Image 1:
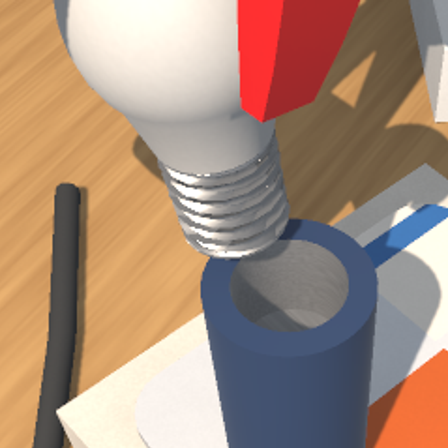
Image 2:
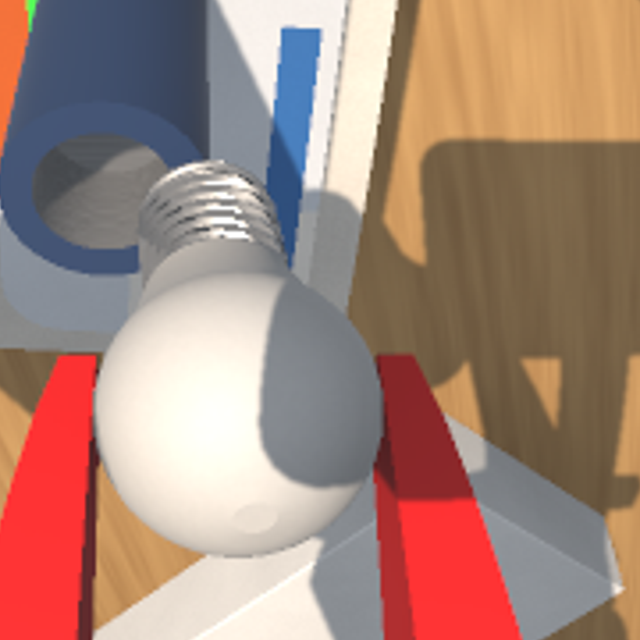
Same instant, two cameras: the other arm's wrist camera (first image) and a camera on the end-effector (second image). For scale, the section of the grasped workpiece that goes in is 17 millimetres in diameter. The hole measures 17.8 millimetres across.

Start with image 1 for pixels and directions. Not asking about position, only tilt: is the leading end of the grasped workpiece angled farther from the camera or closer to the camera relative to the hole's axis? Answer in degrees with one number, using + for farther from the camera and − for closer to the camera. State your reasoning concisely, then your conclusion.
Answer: If it were straight, the grasped workpiece would be seen about 44° from end-on
It's seen about 46° from end-on
Its rear end leans 46 - 44 = 2° farther from the camera, so its leading end points closer to the camera
Answer: -2
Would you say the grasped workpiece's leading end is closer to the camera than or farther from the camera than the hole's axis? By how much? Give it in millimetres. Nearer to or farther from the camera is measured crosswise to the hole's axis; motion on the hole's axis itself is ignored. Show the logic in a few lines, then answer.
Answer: Image 1: leading end at [236, 220], hole at [289, 284]
Image 2: leading end at [205, 216], hole at [103, 193]
Let g be the gap along the axis, d the offset away from image 1's camera, and s the offset to the right in image 1
s ≈ -7.1 mm
In image 1 it looks 9.8 mm out along the axis: 0.65 g + 0.76 d + 0.03 s = 9.8
In image 2 it looks 12.6 mm across the axis (right is positive): 0.85 d - 0.53 s = 12.6
Solving: g = 3.2 mm, d = 10.4 mm
Answer: 10.4 mm farther
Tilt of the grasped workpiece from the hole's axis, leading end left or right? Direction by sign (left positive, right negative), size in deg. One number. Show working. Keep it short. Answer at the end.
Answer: Leading end at [236, 220]
30 mm back along its center line: [189, 43]
If it were straight, that would be at [215, 44]
The difference has a component of 25.9 px left
At about 8.21 px/mm, that's 25.9 / 8.21 = 3.2 mm
Its rear end leans asin(3.2 / 30) = 6° that way, so its leading end points right
Answer: -6
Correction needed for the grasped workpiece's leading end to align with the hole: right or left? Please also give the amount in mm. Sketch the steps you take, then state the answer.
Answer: Leading end at [236, 220], hole at [289, 284]
Gap along the axis ≈ 3.2 mm
Pushed straight in, it lands at [237, 235]
Its miss has a component of 47.2 px left
Scale that way ≈ 6.61 px/mm
Offset = 47.2 / 6.61 = 7.1 mm
Answer: 7.1 mm right
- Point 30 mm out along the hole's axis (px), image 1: [281, 120]
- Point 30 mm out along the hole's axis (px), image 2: [86, 364]
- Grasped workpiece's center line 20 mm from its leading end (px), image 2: [222, 318]
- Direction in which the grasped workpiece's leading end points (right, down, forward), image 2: [-0.08, -0.55, 0.83]
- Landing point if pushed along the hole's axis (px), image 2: [205, 200]
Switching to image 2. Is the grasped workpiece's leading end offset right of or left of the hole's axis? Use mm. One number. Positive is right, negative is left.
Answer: 12.6
